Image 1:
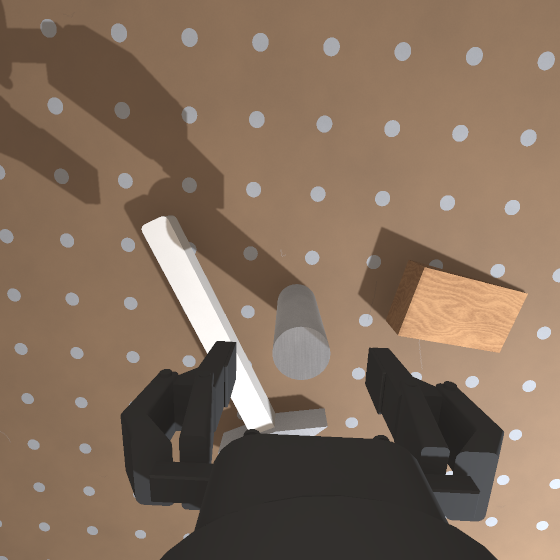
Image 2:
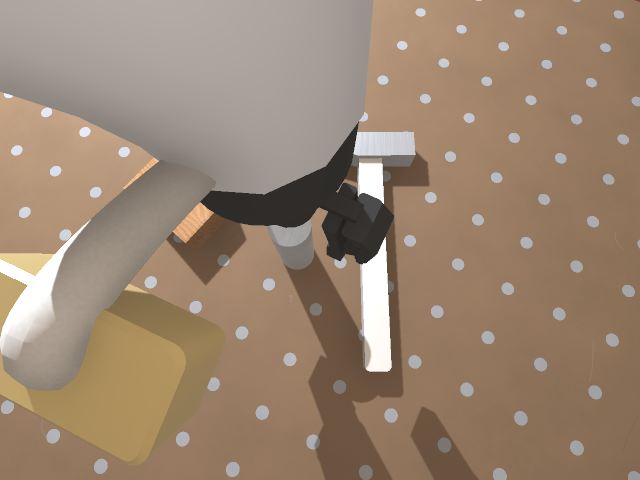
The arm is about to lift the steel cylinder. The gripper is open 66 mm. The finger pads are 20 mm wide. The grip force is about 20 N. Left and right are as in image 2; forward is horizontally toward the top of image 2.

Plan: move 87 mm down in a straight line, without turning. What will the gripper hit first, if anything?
The steel cylinder
